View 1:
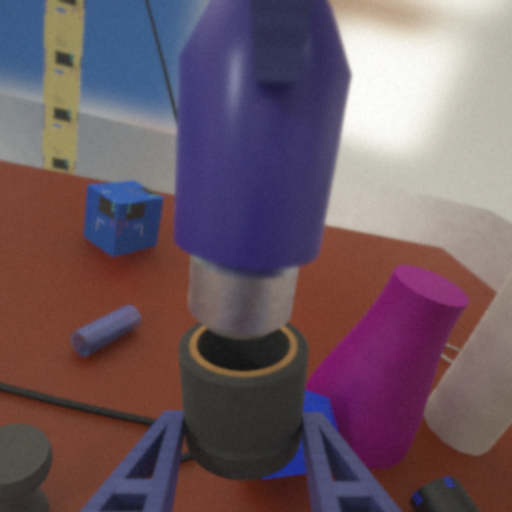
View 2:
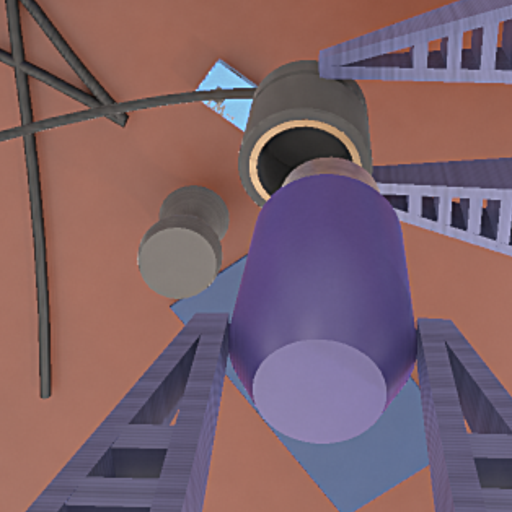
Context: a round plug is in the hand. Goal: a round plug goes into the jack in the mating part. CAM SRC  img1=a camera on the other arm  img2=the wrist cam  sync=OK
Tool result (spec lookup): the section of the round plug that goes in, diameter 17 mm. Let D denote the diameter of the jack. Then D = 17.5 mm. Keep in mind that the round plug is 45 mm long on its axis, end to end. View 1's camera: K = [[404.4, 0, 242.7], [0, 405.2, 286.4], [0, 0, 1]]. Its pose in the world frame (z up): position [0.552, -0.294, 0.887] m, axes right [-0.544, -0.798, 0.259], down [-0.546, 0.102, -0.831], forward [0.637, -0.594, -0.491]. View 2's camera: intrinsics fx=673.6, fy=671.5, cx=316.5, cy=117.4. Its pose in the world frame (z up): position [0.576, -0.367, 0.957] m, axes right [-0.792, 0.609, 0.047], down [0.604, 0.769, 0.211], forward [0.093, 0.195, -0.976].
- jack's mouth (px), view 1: (243, 342)
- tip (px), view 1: (238, 320)
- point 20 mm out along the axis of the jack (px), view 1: (243, 240)
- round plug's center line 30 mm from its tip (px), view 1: (259, 130)
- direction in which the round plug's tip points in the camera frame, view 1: [-0.10, 0.90, 0.42]
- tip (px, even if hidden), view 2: (330, 196)
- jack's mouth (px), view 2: (305, 169)
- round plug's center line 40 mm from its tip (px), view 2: (321, 362)
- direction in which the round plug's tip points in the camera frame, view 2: [0.05, -0.37, 0.93]
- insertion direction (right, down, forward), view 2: [0.02, -0.46, 0.89]
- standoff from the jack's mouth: 8 mm
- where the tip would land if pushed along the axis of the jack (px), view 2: (330, 172)
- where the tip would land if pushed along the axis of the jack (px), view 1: (238, 357)
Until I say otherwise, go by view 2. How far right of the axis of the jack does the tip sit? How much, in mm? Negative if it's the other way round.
5
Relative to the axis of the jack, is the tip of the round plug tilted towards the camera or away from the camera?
away
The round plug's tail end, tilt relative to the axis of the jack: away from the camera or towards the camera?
towards
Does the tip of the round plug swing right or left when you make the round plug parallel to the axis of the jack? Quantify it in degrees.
left, 1.5°
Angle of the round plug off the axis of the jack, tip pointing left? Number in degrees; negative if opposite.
-1.5
